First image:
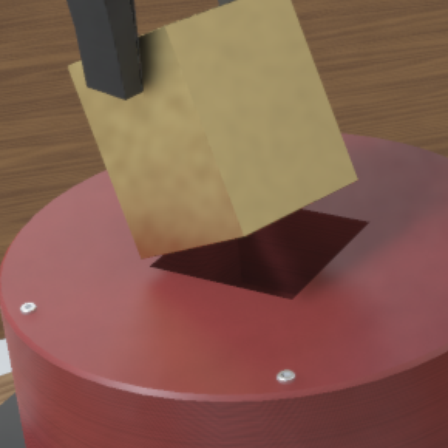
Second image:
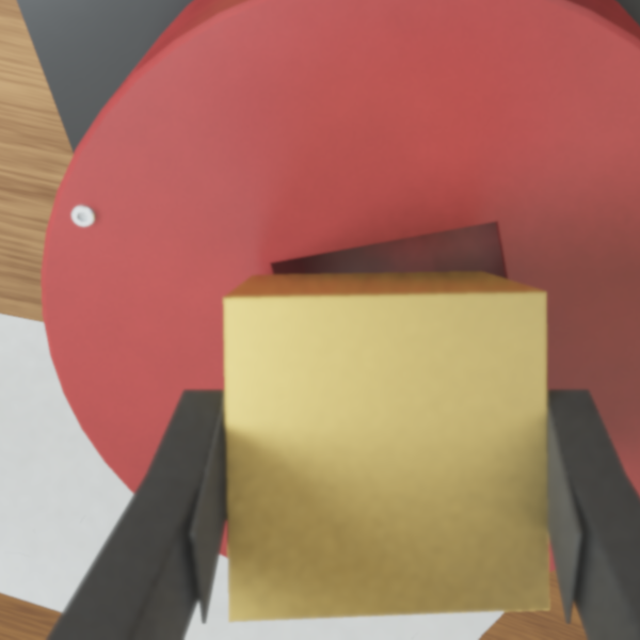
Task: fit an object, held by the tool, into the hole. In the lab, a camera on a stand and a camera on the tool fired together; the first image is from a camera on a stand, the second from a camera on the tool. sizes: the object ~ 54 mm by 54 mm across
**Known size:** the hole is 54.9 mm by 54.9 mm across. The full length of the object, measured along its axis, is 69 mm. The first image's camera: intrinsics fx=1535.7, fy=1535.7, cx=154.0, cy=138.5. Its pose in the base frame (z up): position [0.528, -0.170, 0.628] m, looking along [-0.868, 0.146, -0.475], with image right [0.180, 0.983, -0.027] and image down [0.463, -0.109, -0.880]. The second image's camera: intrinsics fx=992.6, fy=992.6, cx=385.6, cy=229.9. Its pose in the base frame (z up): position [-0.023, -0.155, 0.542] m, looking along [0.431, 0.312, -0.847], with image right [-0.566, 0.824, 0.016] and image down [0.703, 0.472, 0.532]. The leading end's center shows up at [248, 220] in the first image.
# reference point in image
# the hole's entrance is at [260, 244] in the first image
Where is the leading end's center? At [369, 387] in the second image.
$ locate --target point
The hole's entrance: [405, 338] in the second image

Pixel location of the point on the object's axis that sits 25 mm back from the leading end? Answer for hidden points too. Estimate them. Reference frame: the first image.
[222, 149]
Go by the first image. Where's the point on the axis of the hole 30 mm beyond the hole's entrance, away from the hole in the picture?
[252, 165]
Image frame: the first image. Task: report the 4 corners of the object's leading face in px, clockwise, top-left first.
[141, 259], [252, 205], [358, 180], [244, 236]
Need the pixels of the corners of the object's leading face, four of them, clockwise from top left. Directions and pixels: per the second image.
[252, 274], [481, 271], [483, 497], [255, 504]
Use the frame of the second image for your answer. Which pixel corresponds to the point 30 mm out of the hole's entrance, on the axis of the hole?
[407, 412]
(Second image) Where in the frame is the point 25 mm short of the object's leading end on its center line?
[374, 406]
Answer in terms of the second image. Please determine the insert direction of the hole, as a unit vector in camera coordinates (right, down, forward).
[0.01, -0.44, 0.90]
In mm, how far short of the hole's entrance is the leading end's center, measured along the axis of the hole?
14 mm
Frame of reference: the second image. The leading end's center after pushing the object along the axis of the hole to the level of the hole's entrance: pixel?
[370, 353]
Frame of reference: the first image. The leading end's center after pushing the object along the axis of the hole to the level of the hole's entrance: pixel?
[252, 258]
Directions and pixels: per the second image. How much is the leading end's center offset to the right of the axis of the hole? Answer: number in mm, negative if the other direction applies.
-9
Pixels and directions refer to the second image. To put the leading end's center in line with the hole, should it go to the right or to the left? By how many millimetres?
9 mm right
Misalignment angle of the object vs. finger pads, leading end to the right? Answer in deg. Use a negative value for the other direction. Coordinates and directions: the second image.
-4
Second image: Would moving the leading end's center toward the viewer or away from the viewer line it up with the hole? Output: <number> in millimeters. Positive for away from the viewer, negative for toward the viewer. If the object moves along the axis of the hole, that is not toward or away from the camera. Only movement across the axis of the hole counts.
-4
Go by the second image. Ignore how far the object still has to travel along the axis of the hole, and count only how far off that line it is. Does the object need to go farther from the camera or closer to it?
Closer to the camera, by 4 mm.
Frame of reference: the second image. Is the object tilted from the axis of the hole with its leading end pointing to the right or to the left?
Left
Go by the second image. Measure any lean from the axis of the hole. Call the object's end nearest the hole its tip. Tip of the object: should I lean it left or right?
Right.
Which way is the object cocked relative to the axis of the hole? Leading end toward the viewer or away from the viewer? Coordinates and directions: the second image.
Away
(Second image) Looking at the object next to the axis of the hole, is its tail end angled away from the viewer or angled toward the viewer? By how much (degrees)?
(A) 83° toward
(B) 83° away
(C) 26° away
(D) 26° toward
D
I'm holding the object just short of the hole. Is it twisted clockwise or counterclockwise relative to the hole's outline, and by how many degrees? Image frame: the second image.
Clockwise, 12 degrees.
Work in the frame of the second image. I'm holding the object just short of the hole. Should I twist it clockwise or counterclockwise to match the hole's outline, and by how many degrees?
Counterclockwise, 12 degrees.
